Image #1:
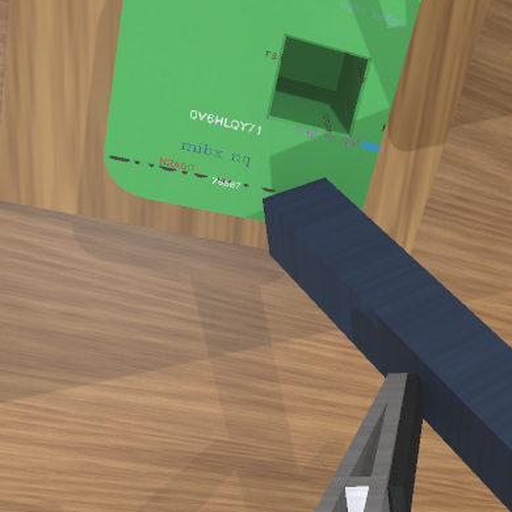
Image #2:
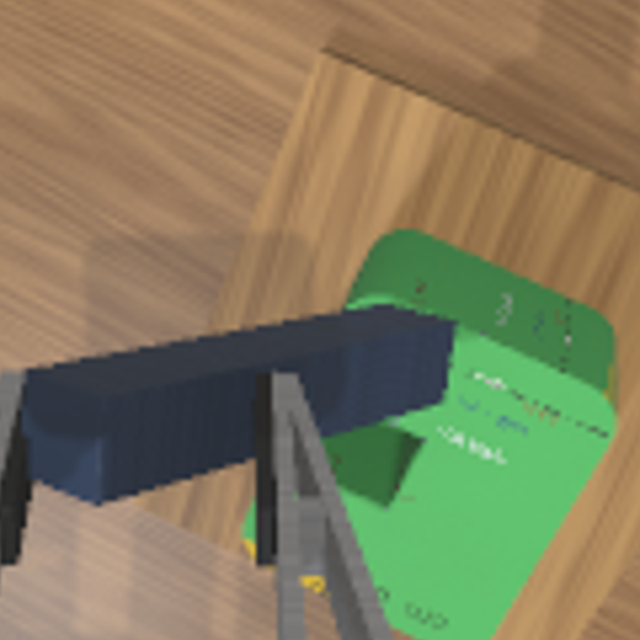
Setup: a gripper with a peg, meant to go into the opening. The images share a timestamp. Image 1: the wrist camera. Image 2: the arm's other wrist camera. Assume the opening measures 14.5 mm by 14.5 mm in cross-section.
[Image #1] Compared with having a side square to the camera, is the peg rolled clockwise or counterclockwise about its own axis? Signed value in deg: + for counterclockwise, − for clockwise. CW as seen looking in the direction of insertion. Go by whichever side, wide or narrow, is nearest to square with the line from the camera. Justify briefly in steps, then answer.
Across its leading end, its midline runs from [265, 226] to [326, 204]
Square to the camera, that would run from [271, 239] to [321, 191]
So it's rolled about 31° clockwise
=> -31
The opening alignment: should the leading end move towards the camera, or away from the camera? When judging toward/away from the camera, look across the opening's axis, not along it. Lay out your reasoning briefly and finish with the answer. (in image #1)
Image #1: leading end at [296, 215], opening at [318, 88]
Image #2: leading end at [415, 352], opening at [364, 457]
Let g be the gap along the axis, d the offset away from image #1's camera, and s the offset to the right in image #1
s ≈ -7.7 mm
In image #1 it looks 21.5 mm out along the axis: 0.3 g + 0.95 d + 0.08 s = 21.5
In image #2 it looks -17.6 mm out along the axis: 0.49 g - 0.85 d + 0.21 s = -17.6
Solving: g = 5.0 mm, d = 21.7 mm
=> towards
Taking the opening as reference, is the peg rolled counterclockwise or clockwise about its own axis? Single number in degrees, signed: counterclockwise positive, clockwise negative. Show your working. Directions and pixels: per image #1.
Across its leading end, its midline runs from [265, 226] to [326, 204]
Matched to the opening, that would run from [265, 216] to [325, 214]
So it's rolled about 20° counterclockwise
=> 20
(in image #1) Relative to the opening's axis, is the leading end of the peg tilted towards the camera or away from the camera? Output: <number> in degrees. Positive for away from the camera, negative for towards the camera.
-13
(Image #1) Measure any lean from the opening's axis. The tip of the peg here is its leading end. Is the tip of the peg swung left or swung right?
It's swung left.
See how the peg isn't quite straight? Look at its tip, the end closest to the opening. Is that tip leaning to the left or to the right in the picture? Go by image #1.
Left
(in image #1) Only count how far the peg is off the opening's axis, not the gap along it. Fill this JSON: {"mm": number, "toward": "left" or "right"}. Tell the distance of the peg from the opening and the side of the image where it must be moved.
{"mm": 7.7, "toward": "right"}
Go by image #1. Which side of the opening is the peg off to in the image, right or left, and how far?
Left, 7.7 mm
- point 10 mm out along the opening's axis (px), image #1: [323, 106]
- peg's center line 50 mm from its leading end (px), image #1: [459, 376]
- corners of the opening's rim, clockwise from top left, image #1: [286, 37], [368, 60], [349, 135], [269, 116]
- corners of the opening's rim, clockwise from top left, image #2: [341, 402], [423, 440], [387, 509], [307, 472]
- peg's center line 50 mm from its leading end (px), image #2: [208, 401]
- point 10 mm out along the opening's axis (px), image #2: [354, 486]
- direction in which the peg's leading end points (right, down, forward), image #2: [0.63, -0.16, 0.76]
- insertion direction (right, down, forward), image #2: [0.25, -0.43, 0.86]
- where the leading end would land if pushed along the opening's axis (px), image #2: [419, 339]
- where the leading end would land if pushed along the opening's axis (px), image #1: [295, 204]
